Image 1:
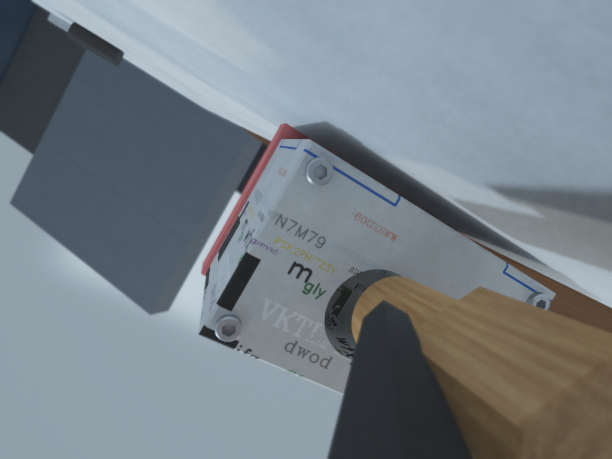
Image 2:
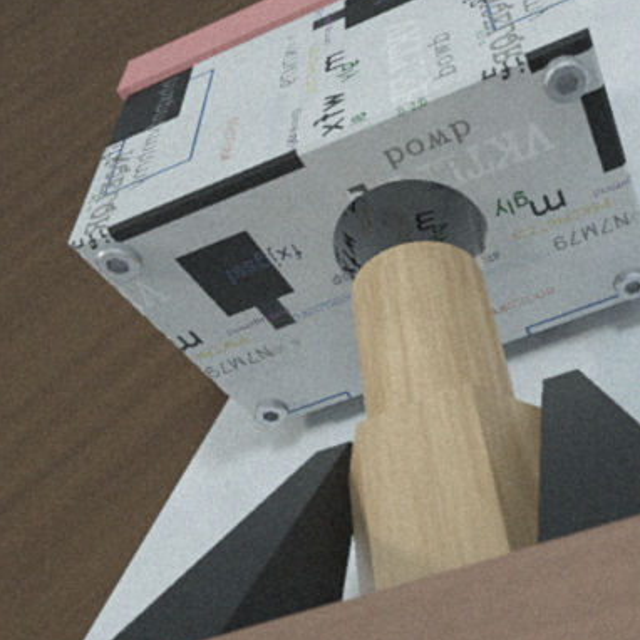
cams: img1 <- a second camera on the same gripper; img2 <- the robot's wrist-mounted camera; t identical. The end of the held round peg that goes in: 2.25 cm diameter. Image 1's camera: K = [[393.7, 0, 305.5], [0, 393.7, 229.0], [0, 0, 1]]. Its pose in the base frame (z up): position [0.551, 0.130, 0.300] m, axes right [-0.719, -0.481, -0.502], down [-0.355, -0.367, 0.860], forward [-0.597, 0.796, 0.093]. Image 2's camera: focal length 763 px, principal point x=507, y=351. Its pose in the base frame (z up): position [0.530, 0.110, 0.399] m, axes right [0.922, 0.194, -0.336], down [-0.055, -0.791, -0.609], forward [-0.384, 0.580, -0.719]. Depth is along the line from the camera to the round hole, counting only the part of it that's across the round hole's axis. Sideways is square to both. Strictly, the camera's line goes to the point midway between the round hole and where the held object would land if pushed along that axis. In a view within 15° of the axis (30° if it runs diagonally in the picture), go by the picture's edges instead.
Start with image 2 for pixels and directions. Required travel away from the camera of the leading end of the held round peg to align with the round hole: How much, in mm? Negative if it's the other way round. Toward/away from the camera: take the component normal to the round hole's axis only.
-3.3
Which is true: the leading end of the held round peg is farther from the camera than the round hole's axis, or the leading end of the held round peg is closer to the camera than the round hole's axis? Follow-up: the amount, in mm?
farther, 3.3 mm
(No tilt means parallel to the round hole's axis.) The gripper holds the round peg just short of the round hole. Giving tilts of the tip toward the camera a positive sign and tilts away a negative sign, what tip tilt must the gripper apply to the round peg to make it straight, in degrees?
-5.9°
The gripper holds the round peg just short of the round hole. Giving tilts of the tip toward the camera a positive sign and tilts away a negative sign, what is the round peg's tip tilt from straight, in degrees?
+5.9°
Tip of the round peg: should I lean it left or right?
Right.
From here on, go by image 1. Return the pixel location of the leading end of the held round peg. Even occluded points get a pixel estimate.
x=390, y=317
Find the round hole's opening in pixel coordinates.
x=372, y=316
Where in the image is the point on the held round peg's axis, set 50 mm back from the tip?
x=552, y=433
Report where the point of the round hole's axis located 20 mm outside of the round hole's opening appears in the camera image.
x=405, y=355
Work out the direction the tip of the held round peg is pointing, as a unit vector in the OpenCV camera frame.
[-0.23, -0.09, 0.97]
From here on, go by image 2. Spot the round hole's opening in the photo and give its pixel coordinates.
x=412, y=245
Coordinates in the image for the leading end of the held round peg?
x=416, y=281
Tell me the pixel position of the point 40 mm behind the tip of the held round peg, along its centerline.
x=457, y=488
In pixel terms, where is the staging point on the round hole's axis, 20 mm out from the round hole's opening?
x=419, y=326
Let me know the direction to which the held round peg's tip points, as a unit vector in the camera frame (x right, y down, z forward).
[-0.21, -0.78, 0.59]
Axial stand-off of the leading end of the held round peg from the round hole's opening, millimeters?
5.6 mm
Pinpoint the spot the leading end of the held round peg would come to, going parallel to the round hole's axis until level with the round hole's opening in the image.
x=414, y=260
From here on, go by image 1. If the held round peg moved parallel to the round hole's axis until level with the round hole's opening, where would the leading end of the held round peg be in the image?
x=381, y=308
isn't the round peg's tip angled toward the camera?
no
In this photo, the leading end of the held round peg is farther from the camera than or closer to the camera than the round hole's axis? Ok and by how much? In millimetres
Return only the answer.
0.0 mm
